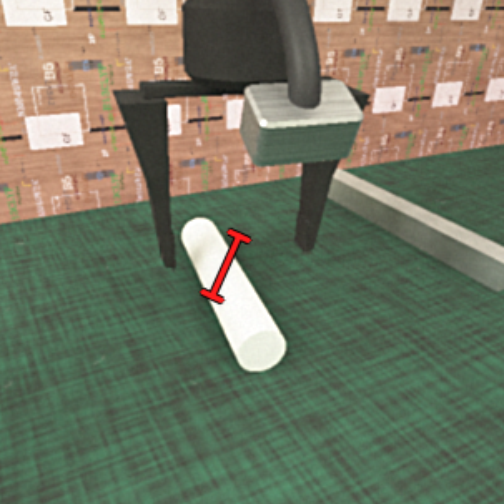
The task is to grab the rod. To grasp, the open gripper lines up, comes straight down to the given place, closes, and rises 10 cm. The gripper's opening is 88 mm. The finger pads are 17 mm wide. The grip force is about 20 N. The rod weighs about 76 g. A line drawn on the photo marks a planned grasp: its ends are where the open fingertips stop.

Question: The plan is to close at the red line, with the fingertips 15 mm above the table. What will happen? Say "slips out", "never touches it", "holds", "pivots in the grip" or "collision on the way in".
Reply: collision on the way in
